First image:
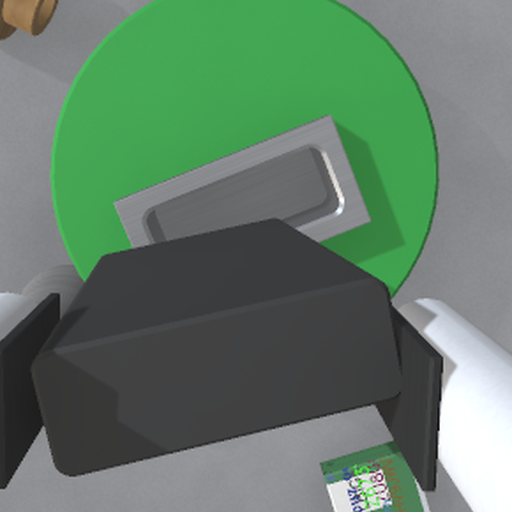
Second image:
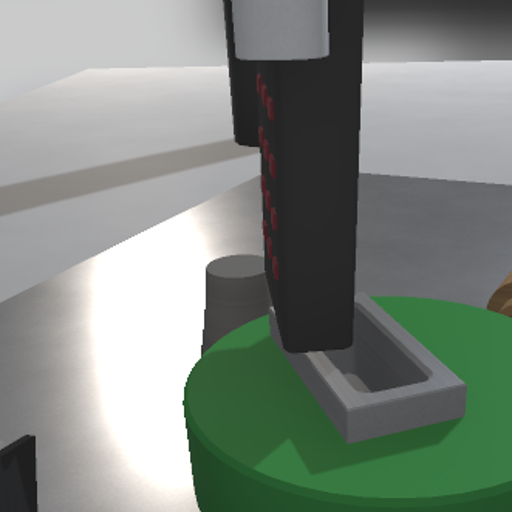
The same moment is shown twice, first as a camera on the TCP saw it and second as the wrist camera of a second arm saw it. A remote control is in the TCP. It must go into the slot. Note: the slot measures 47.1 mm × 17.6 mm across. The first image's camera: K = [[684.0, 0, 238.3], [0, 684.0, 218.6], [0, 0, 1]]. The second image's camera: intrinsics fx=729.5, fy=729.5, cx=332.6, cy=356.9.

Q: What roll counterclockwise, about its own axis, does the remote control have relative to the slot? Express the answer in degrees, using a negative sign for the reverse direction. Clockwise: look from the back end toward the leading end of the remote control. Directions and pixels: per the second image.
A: -10

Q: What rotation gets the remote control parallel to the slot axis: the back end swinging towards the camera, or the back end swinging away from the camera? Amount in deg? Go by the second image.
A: Away, 4°

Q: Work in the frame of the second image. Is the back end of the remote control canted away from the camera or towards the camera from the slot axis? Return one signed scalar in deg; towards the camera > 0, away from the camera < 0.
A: 4

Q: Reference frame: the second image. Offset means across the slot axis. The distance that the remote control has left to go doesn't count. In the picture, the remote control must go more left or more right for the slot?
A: More right

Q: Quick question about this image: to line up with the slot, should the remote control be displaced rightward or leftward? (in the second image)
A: It should be displaced rightward.

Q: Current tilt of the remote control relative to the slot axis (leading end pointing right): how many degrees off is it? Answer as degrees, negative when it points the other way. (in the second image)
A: -2

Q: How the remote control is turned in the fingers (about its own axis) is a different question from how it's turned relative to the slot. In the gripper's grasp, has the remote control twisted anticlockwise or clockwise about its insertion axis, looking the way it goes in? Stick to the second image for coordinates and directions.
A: Anticlockwise

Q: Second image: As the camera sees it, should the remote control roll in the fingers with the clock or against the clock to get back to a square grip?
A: with the clock

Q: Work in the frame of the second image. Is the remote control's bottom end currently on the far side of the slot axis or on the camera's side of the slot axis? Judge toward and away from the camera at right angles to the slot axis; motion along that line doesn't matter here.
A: Far side

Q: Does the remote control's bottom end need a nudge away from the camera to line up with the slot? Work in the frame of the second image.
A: No
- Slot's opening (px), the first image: x=243, y=212
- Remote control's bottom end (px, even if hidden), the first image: x=197, y=268
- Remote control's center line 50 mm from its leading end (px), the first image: x=209, y=316
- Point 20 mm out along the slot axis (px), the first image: x=246, y=223
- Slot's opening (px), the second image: x=357, y=341
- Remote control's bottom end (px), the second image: x=305, y=306
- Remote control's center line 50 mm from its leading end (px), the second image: x=303, y=108
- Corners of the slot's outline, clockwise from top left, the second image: x=293, y=311, x=353, y=301, x=433, y=377, x=361, y=392
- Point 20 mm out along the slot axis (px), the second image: x=356, y=265
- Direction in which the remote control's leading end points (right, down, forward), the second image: [-0.01, 0.85, 0.53]
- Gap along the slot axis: 4.5 mm
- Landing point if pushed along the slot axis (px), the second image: x=305, y=322
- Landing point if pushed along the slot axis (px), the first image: x=197, y=264

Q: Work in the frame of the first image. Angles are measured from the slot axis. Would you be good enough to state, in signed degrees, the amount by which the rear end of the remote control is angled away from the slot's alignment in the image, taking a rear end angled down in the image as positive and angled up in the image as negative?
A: -2°

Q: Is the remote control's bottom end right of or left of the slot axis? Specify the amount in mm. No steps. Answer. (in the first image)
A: Left, 11.5 mm

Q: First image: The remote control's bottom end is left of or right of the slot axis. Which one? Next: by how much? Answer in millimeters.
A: Left, 11.5 mm
